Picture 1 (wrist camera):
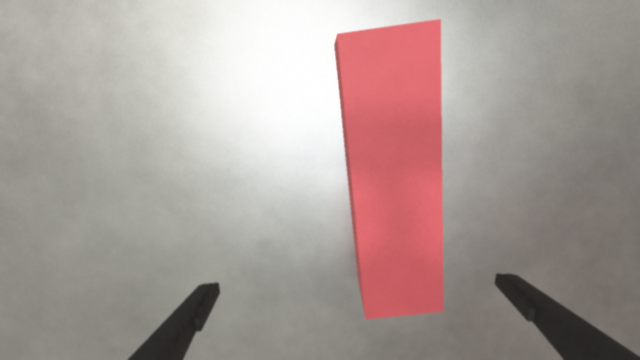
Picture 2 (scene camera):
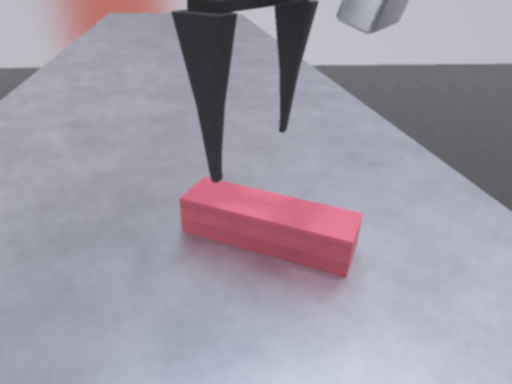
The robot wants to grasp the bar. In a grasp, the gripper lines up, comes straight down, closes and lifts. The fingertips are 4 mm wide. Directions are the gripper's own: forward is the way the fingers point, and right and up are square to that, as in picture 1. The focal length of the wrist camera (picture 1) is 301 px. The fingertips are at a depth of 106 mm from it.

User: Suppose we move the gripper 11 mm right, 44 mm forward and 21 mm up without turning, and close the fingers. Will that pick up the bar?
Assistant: Yes.
